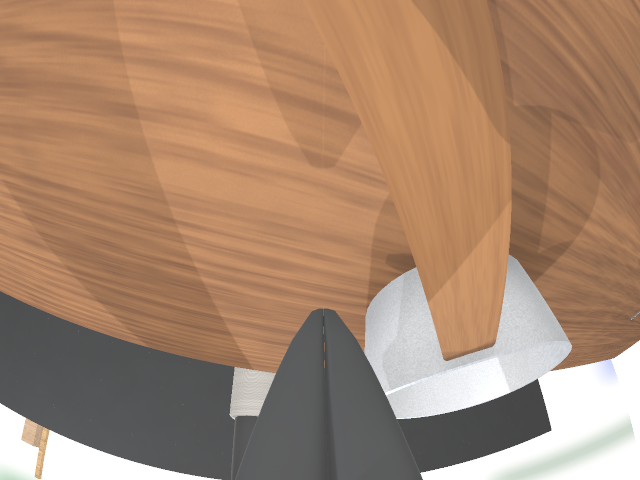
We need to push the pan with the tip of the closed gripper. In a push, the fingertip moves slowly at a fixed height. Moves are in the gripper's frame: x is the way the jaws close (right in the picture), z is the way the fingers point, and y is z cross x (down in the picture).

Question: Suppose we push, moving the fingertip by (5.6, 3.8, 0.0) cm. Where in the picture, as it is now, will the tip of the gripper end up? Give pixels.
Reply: (430, 344)

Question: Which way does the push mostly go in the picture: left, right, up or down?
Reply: right

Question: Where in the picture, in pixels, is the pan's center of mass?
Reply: (456, 333)

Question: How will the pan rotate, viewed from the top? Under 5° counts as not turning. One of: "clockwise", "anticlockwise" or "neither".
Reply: neither
